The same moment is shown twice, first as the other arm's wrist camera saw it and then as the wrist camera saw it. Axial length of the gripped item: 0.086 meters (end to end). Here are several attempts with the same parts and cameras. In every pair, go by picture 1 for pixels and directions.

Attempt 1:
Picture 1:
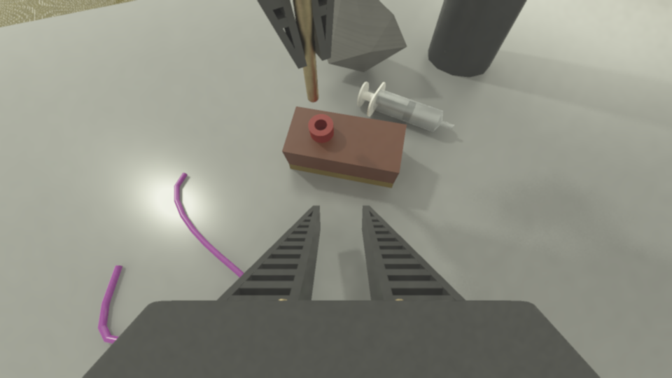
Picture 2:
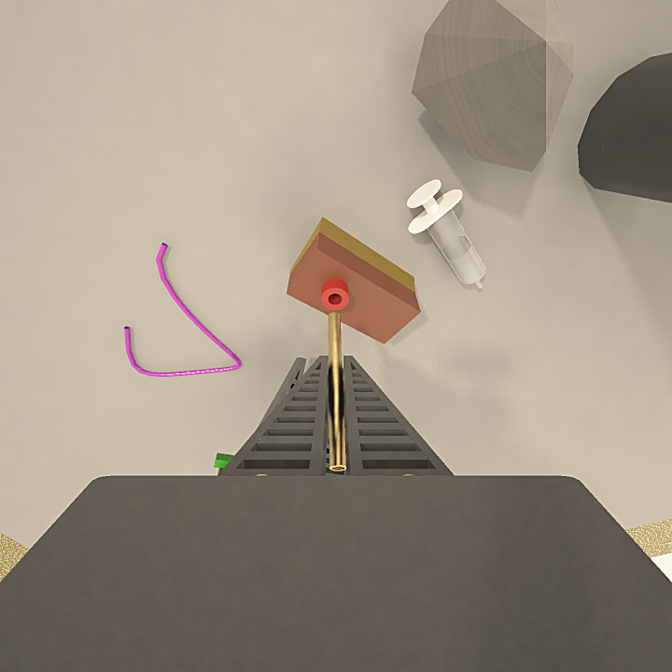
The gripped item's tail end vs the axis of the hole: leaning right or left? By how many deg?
Right, 3°

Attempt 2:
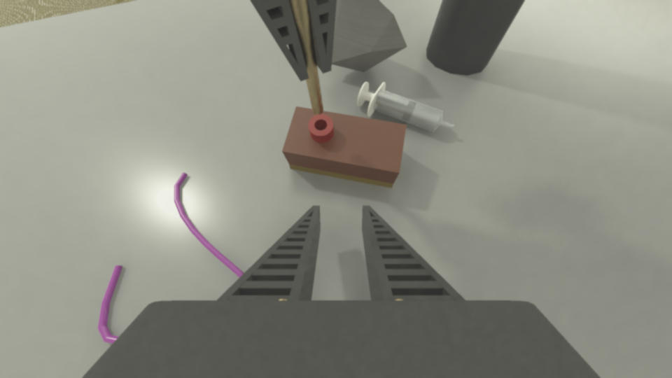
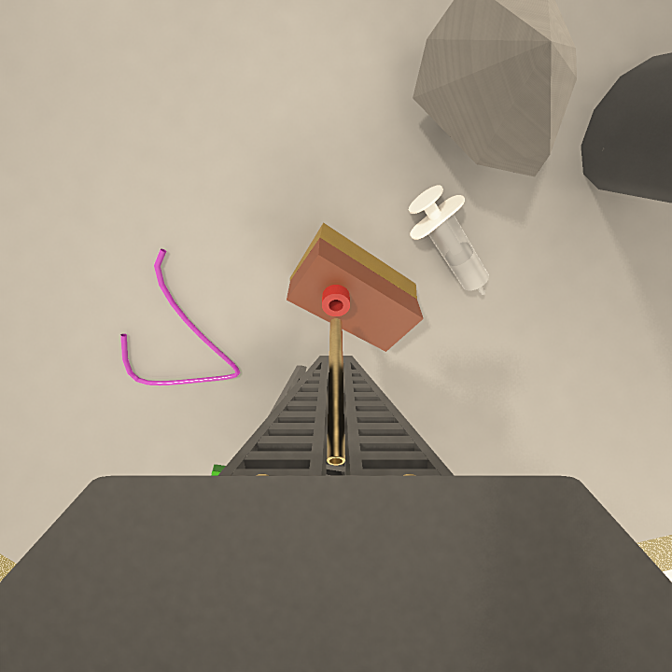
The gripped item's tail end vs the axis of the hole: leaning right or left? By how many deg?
0°
